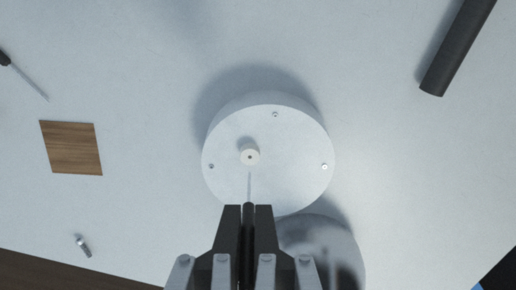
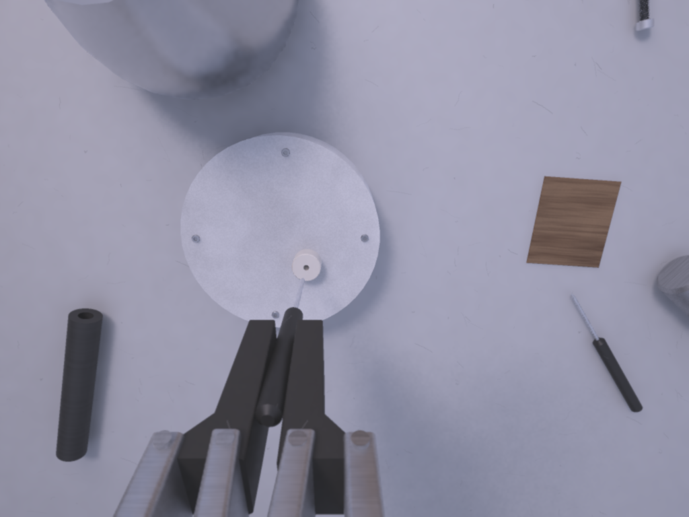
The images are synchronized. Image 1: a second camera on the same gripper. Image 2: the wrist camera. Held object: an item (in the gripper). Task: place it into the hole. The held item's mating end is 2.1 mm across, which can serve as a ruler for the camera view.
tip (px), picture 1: (249, 171)
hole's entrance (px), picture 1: (249, 157)
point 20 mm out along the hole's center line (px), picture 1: (249, 172)
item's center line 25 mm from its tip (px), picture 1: (248, 192)
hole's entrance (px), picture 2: (306, 267)
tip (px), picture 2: (303, 277)
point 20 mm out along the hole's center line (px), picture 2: (302, 282)
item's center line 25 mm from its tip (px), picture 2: (297, 300)
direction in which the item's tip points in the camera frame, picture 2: [0.01, -0.34, 0.94]
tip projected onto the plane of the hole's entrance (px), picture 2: (306, 265)
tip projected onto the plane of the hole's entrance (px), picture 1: (249, 158)
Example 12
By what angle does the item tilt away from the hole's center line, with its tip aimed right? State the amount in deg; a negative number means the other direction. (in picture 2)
0
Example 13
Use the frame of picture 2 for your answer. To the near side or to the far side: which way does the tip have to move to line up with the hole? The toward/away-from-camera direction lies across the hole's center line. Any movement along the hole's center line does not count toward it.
far side
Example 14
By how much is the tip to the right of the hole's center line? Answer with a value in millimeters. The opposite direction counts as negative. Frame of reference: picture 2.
-0.3
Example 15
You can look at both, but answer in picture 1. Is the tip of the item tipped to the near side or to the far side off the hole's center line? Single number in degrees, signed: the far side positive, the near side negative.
1
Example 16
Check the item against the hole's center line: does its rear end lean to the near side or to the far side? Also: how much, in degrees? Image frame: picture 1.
near side, 1 deg
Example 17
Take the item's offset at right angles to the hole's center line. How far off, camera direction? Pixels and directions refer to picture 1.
1.0 mm too far from the camera.
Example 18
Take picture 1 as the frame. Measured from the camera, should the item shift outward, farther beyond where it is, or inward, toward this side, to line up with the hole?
Inward
